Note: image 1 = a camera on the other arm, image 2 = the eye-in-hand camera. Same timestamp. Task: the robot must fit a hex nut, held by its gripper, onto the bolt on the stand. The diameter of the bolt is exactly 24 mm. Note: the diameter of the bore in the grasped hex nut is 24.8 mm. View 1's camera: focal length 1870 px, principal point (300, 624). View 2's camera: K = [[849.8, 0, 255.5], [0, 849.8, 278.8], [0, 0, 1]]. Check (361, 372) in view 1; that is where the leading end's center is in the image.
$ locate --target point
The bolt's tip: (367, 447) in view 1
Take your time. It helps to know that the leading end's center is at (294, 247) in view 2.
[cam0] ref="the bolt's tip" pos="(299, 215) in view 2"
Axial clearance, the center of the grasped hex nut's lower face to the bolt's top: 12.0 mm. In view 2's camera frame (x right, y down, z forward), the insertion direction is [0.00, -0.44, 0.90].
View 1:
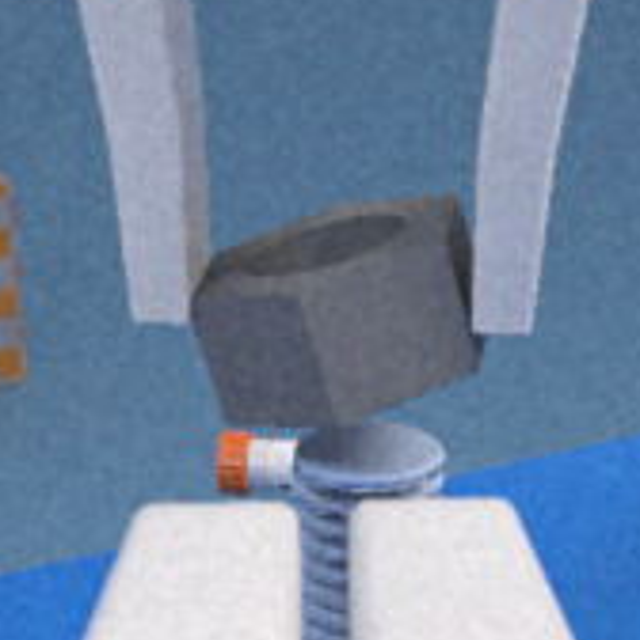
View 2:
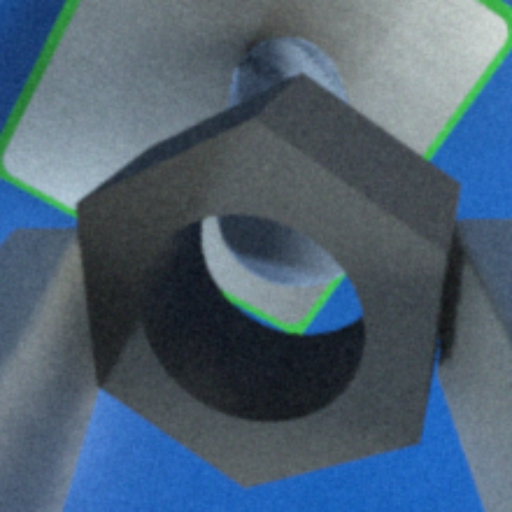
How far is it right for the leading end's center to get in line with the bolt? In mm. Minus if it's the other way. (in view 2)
1

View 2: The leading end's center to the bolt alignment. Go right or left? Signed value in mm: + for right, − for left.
1

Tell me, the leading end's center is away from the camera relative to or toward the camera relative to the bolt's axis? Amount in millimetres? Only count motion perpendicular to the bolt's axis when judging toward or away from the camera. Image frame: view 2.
Toward, 1 mm

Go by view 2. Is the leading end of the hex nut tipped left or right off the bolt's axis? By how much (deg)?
Right, 16 degrees

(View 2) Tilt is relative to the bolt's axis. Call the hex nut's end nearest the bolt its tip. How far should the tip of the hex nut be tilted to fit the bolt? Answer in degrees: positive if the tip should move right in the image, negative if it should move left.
-16°
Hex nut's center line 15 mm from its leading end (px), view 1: (333, 279)
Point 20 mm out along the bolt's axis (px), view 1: (368, 323)
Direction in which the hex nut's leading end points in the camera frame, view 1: [0.28, 0.86, 0.42]
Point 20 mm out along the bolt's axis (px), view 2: (306, 278)
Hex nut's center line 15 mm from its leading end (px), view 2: (262, 301)
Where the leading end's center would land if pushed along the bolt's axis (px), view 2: (291, 212)
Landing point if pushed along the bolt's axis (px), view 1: (360, 446)

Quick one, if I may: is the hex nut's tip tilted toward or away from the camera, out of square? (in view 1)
Toward

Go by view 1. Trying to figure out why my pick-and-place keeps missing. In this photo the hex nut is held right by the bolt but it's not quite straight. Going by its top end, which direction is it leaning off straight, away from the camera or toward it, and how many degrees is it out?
Away from the camera, 2°

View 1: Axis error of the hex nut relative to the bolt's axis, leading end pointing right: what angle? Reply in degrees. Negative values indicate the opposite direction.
16
